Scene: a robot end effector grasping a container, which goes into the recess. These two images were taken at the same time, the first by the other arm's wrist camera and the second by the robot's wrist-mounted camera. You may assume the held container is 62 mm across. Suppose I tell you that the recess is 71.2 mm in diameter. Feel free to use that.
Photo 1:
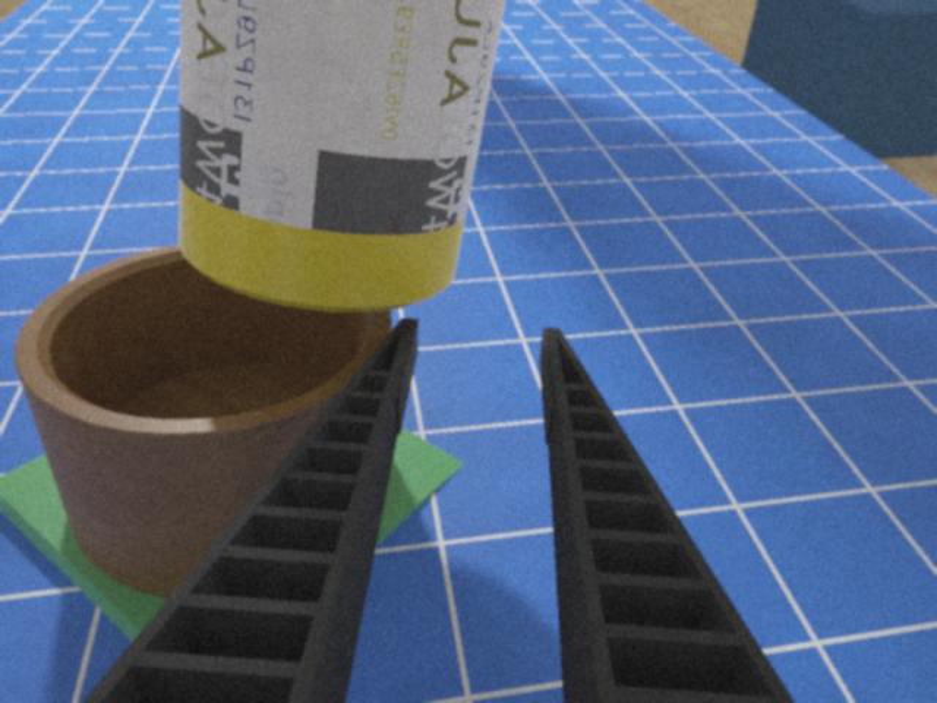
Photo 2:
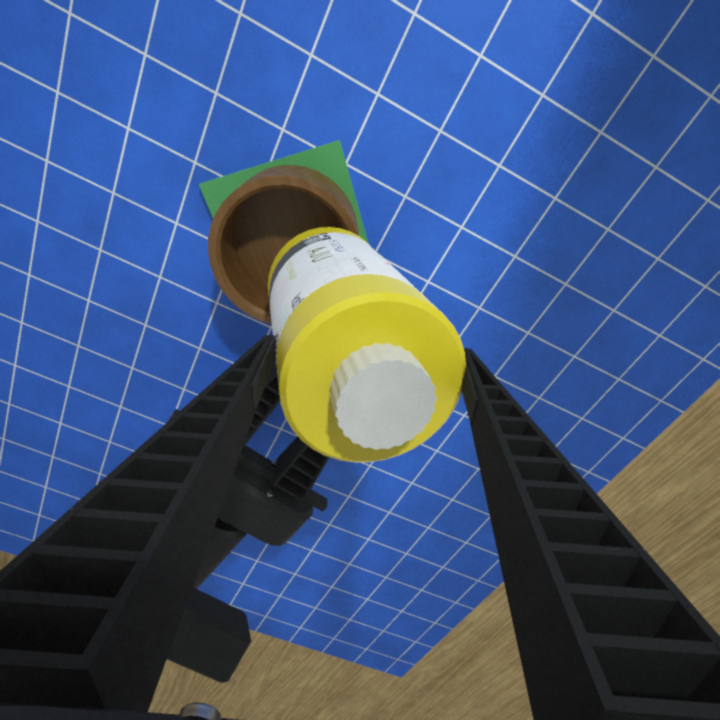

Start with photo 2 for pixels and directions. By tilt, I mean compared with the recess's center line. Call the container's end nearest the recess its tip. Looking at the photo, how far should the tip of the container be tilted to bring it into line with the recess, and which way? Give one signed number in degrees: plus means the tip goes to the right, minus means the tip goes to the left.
9°
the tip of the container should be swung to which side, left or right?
right
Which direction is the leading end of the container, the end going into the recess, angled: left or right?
left
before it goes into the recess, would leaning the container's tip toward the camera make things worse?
no
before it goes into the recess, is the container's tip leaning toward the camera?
no
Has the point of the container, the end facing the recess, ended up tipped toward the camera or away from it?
Away from it
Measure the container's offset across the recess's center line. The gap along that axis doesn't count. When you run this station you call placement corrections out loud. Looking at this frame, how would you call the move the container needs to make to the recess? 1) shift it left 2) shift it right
1
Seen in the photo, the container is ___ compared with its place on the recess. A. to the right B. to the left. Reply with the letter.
A
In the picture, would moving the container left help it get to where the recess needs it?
Yes
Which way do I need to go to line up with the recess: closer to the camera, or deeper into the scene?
Closer to the camera.
